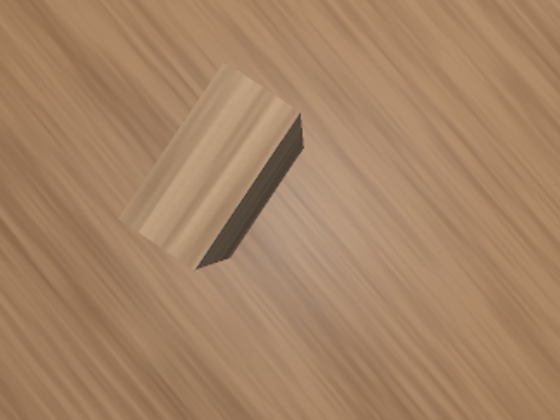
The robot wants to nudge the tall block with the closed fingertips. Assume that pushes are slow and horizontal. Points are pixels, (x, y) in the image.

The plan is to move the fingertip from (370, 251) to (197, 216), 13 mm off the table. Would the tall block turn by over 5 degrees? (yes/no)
yes
